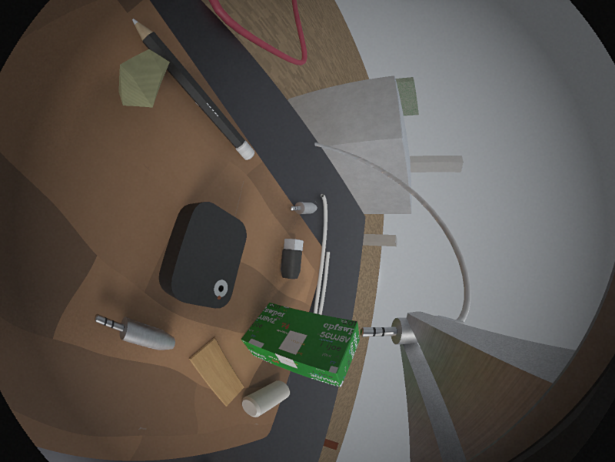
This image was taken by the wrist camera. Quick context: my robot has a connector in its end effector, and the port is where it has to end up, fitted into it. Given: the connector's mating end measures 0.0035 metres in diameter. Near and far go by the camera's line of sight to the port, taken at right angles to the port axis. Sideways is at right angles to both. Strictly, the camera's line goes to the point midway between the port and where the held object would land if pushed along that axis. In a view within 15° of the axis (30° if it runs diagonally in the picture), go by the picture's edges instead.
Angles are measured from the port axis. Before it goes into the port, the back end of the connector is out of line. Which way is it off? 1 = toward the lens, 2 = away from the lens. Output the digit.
2

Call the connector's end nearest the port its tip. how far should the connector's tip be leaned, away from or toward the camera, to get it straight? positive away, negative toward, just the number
+28°

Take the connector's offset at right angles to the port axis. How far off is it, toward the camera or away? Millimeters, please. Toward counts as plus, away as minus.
-5.6 mm

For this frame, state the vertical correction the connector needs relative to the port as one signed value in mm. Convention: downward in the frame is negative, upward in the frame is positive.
+3.4 mm

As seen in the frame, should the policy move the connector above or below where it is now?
Above

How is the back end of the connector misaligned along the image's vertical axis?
Tilted up
